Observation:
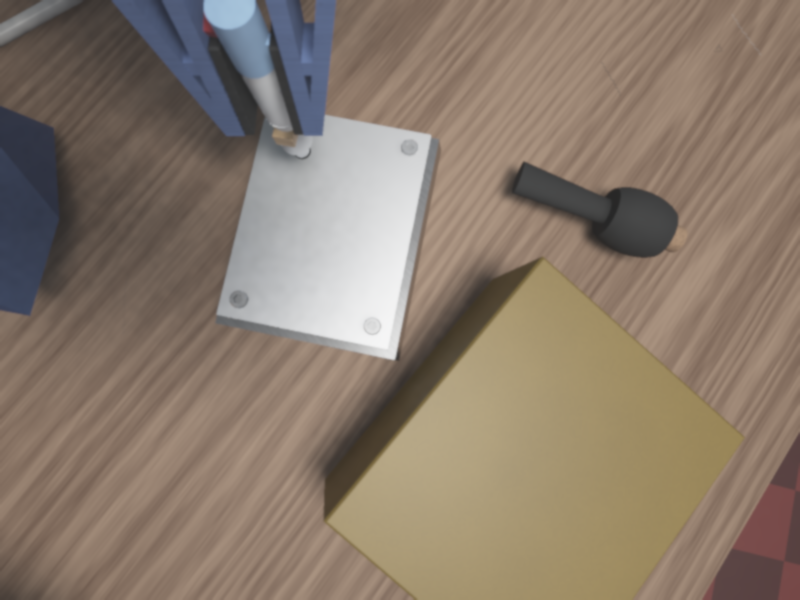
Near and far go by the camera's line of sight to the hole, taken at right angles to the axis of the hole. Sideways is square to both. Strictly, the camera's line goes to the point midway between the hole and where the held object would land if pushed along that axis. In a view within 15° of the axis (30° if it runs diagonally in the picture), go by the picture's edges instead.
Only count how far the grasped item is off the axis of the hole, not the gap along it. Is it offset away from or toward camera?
Toward
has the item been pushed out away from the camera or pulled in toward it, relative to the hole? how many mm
pulled in toward the camera, 2.0 mm
